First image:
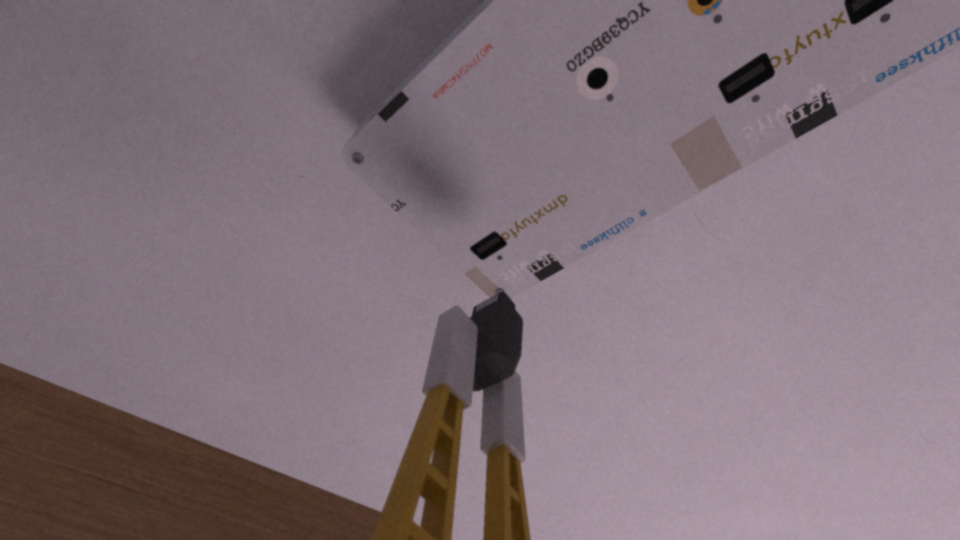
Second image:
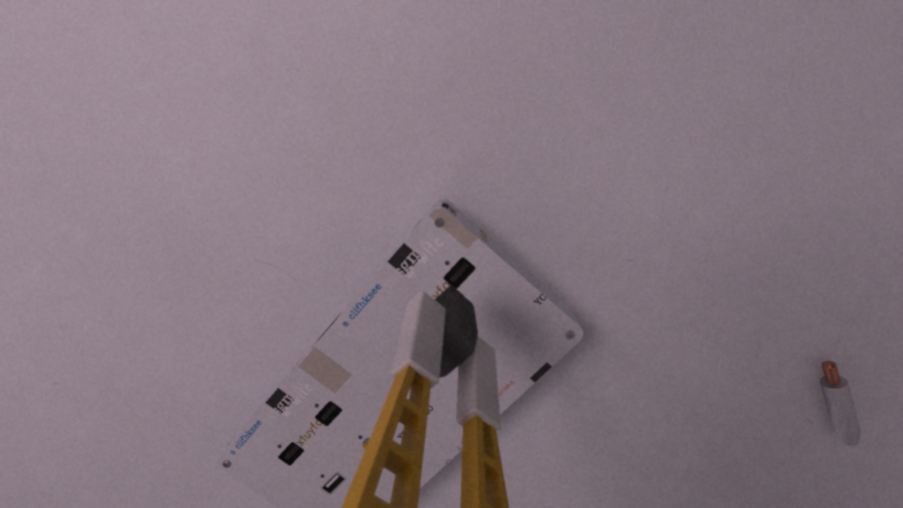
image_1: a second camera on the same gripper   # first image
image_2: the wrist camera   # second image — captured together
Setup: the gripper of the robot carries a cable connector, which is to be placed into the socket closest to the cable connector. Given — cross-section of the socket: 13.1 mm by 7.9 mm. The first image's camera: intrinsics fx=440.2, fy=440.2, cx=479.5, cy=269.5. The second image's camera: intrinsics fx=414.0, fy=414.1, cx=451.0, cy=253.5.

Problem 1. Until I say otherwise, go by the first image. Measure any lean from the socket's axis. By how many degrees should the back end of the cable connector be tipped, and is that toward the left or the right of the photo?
3°, toward the right.

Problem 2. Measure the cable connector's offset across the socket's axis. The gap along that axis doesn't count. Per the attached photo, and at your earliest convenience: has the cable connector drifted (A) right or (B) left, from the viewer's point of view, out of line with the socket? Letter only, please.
A

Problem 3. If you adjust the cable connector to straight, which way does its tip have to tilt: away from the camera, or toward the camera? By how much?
Toward the camera, 8 degrees

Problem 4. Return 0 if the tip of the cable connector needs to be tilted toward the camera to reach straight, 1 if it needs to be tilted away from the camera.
0

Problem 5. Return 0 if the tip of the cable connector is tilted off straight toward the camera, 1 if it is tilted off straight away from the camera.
1

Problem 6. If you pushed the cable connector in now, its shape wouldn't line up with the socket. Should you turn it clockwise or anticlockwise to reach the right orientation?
Turn it anticlockwise.

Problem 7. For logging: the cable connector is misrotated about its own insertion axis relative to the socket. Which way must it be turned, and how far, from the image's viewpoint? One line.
counterclockwise 3 degrees
